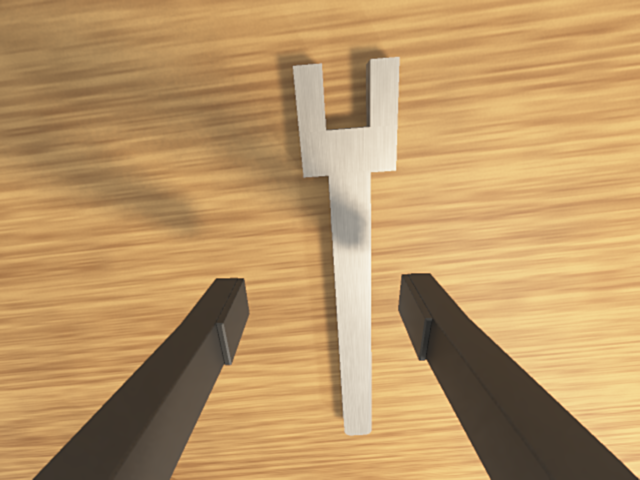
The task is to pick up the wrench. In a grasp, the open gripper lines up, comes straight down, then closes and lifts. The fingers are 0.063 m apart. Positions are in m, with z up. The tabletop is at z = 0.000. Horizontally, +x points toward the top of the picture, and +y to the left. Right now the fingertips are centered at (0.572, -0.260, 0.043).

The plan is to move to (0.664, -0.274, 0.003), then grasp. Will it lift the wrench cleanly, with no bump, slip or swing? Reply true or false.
false

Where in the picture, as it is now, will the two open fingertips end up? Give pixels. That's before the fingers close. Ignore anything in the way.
(281, 53) and (432, 49)

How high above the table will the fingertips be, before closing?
0.003 m

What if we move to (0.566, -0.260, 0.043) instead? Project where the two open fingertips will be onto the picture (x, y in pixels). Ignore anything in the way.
(248, 306) and (397, 303)

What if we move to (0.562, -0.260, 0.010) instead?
(263, 275) and (380, 272)

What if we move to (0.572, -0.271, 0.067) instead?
(264, 335) and (449, 330)
